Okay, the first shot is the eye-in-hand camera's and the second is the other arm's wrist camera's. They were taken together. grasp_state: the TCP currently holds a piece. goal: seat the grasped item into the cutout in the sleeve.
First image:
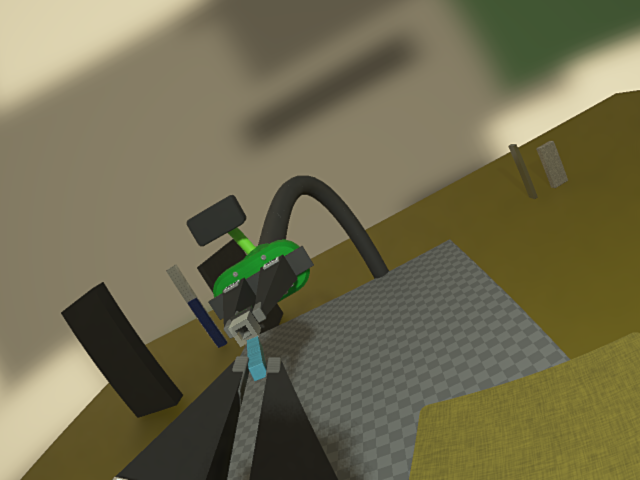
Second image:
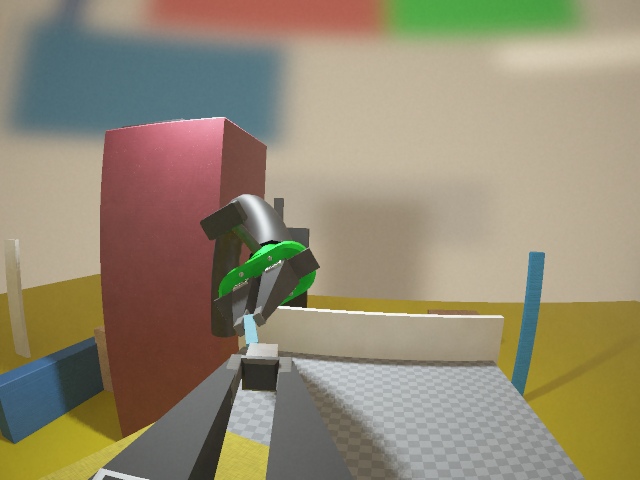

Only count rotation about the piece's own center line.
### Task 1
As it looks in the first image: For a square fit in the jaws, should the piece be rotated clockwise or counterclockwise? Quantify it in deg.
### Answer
clockwise, 22°
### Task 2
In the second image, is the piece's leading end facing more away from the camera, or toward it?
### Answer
toward
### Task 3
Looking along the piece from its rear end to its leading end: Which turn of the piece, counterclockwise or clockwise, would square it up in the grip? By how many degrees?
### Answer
clockwise, 22°
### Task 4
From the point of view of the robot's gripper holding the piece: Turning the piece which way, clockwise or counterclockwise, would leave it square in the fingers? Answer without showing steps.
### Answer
clockwise
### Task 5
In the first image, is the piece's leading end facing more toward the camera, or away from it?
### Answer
away
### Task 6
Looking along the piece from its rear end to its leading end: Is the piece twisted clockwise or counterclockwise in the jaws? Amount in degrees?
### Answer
counterclockwise, 22°
